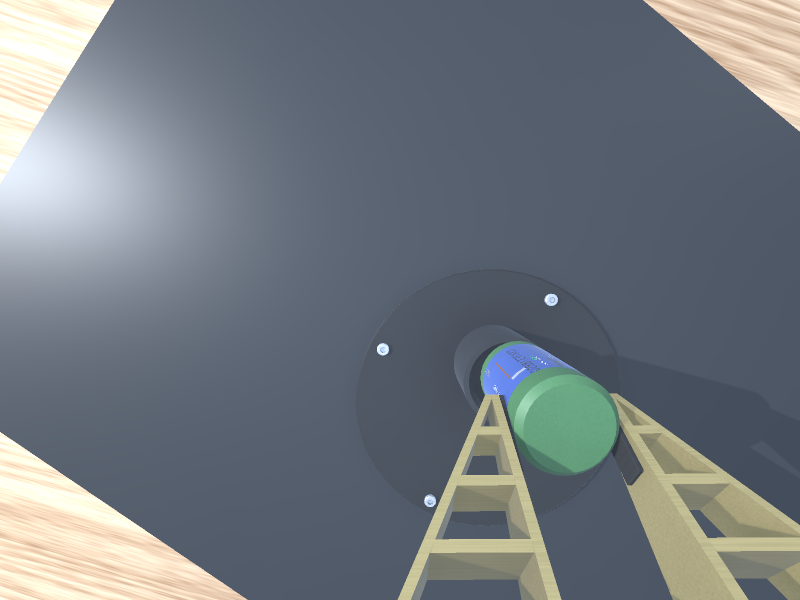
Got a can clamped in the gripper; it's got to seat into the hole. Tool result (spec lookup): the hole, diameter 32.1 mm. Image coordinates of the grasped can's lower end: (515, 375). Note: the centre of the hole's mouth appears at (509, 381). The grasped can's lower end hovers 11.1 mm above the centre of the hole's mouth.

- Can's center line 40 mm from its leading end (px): (556, 415)
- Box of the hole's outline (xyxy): [473, 346, 545, 416]
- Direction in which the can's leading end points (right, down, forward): [0.01, -0.10, 1.00]
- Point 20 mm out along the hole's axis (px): (524, 398)
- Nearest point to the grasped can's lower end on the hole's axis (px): (517, 390)
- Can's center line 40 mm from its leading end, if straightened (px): (556, 415)

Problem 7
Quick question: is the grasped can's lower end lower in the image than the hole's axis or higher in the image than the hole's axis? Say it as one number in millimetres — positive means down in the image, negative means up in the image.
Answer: -6.2

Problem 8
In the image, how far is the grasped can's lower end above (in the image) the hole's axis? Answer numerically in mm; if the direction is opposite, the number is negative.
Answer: 6.2

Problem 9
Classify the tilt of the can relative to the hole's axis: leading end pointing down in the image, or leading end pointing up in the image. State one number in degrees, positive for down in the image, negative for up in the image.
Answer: 0
